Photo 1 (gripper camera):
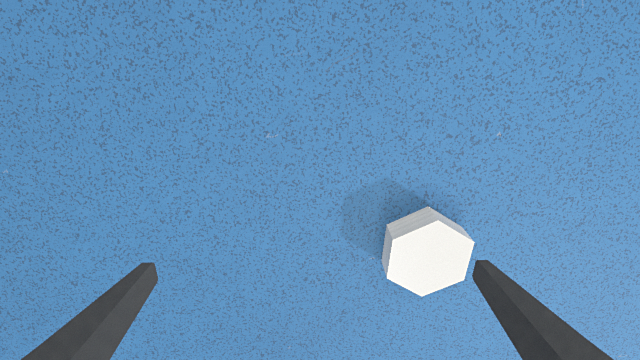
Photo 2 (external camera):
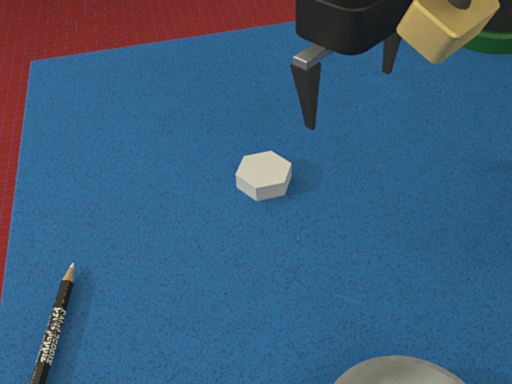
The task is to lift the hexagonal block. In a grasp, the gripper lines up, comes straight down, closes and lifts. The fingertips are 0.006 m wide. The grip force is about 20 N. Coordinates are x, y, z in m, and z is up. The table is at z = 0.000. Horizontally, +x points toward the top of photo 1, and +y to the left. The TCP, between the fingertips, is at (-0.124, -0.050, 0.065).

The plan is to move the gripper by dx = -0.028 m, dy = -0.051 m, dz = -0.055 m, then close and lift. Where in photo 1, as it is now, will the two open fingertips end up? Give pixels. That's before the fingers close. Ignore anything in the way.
(334, 240) and (516, 239)

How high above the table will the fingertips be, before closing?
0.010 m

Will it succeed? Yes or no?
Yes

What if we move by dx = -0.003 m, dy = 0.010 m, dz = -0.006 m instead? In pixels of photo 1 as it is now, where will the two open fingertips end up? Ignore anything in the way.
(134, 264) and (430, 262)

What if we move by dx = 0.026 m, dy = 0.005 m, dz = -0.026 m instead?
(163, 150) and (437, 150)

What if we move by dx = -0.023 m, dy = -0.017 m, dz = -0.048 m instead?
(257, 241) and (451, 239)

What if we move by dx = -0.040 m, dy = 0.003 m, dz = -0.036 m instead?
(208, 291) and (410, 289)

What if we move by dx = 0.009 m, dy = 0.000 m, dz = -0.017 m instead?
(176, 211) and (452, 210)
